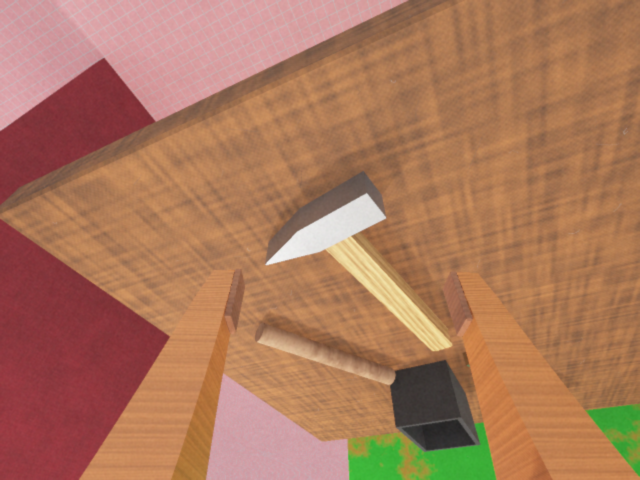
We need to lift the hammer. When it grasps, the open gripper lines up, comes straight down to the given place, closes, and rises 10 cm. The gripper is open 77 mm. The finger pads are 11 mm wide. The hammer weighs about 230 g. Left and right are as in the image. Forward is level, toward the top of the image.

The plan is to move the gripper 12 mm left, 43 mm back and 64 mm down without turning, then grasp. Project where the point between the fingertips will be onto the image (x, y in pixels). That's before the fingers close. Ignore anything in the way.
(317, 240)

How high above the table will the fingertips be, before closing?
14 mm

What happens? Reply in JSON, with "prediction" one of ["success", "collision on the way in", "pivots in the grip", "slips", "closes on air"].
{"prediction": "success"}
